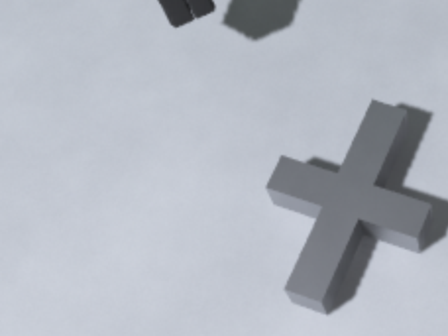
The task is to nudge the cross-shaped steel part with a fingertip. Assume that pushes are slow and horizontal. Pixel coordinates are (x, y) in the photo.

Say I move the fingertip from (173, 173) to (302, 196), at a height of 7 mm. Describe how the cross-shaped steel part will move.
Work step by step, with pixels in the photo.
In the photo, it goes mostly right.
The center of mass is at (350, 204).
The push's line passes through the center of mass.
Pushing right, through the center of mass, slides it with almost no turn.
Answer: It slides along with almost no turn.
